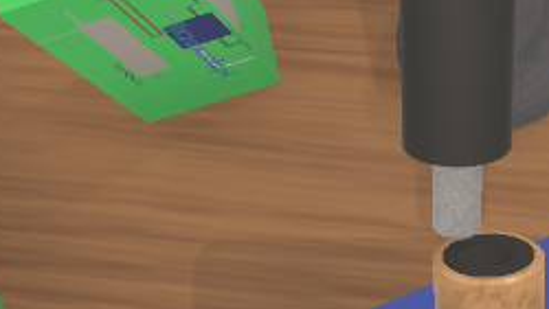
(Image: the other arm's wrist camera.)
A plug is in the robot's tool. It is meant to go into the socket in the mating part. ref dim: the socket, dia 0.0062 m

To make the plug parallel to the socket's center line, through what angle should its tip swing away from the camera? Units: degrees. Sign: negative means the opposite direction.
-1

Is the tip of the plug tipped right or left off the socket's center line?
Left

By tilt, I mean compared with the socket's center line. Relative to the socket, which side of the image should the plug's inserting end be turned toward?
Right

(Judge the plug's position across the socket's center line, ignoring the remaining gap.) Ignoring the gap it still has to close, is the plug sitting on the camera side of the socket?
No

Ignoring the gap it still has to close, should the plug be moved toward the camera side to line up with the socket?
Yes
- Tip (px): (456, 232)
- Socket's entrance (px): (488, 255)
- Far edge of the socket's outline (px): (487, 242)
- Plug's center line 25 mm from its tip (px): (457, 19)
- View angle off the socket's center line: 62°
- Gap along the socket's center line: 2.0 mm
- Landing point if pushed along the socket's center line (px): (457, 248)
